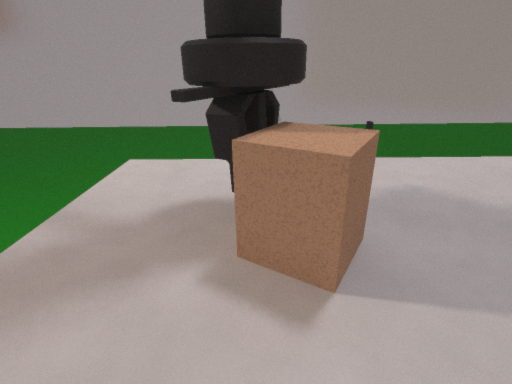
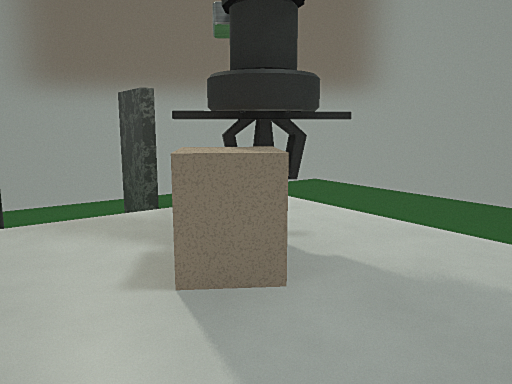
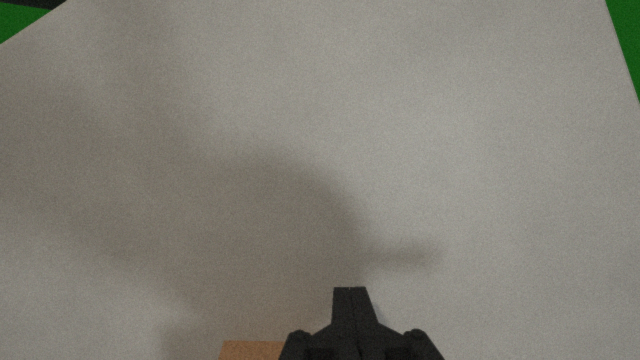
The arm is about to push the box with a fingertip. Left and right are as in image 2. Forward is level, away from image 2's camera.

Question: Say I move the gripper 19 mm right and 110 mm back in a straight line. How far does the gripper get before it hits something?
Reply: About 15 mm
